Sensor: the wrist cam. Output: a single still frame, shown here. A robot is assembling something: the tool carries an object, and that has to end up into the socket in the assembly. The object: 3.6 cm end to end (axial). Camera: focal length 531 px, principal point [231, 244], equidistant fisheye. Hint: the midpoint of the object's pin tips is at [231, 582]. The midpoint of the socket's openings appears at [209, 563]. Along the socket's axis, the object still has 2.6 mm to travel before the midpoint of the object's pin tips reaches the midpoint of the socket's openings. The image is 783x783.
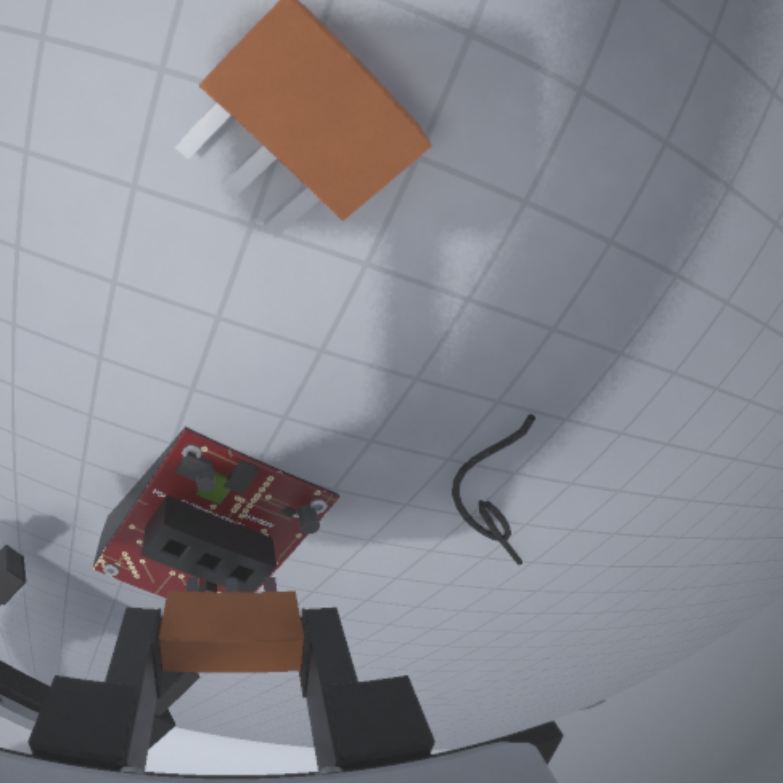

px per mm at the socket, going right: 3.2
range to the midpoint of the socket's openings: 17.6 cm
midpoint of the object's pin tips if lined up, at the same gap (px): [209, 568]
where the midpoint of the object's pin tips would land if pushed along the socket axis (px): [231, 576]
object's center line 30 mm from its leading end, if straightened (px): [235, 655]
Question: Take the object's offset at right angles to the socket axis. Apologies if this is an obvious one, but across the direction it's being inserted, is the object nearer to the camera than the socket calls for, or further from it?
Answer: further
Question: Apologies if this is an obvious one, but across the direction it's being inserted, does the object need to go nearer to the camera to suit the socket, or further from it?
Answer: nearer
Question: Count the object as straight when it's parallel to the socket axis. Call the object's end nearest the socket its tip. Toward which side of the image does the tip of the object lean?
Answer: Right
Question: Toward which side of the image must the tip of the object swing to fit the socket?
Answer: Left
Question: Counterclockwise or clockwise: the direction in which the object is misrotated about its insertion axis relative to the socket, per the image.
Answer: counterclockwise
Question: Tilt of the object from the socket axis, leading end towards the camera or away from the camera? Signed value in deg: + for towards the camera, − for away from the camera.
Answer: -11
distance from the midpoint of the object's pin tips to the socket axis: 9.5 mm
